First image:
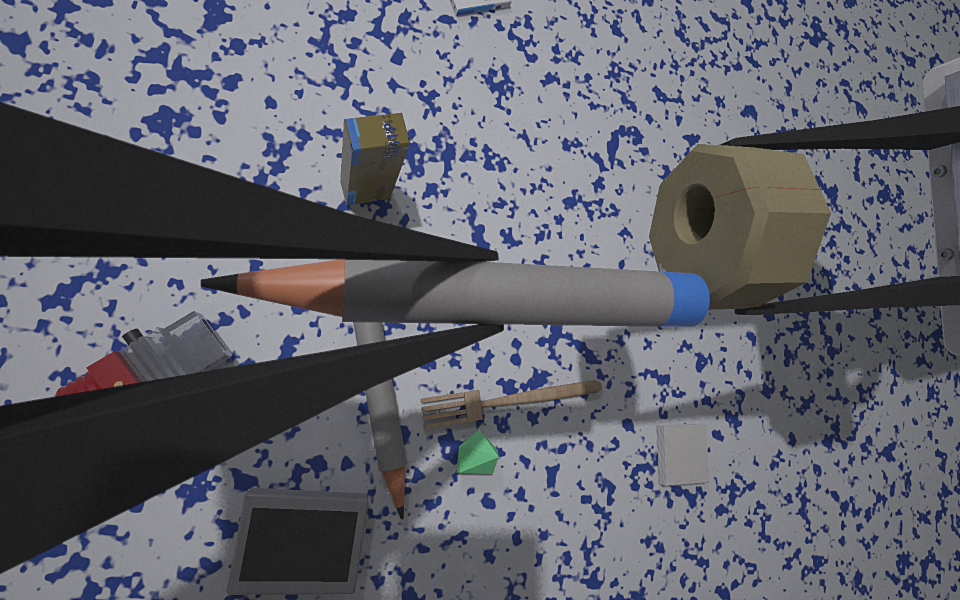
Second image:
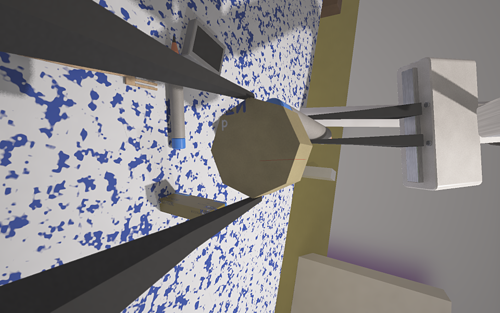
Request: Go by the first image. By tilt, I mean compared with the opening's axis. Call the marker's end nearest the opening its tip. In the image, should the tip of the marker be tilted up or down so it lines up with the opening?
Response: up
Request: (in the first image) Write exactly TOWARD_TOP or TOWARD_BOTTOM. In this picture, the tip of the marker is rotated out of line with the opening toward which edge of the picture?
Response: TOWARD_BOTTOM
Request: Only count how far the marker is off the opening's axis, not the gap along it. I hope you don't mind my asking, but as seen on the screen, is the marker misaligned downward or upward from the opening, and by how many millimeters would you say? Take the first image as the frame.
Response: Downward, 26.4 mm
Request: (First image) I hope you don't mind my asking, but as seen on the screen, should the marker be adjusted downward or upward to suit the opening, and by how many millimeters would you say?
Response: Upward, 26.4 mm
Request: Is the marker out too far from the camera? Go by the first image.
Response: No
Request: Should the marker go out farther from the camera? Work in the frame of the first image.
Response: Yes
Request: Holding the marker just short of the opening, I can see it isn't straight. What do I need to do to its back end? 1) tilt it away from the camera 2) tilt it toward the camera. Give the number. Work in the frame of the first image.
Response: 1
